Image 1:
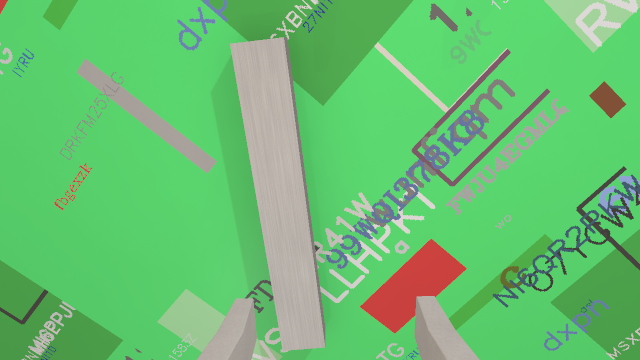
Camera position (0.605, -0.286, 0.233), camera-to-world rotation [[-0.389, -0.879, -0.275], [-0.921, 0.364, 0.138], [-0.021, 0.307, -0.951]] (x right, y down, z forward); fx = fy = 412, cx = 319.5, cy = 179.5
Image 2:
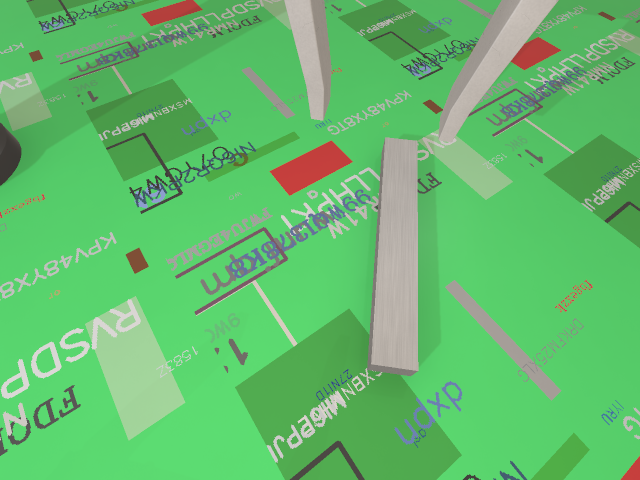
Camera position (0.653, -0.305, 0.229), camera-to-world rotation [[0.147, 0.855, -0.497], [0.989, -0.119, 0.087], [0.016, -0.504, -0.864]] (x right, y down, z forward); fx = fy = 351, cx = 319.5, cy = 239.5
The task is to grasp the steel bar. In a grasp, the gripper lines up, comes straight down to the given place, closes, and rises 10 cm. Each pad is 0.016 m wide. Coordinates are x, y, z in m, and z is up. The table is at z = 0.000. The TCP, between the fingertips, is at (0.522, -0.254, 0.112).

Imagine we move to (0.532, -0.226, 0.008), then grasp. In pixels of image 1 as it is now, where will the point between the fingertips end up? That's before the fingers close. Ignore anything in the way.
(282, 208)

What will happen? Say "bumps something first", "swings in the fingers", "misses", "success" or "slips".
success

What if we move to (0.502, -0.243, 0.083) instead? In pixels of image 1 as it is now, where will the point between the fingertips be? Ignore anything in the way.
(328, 320)
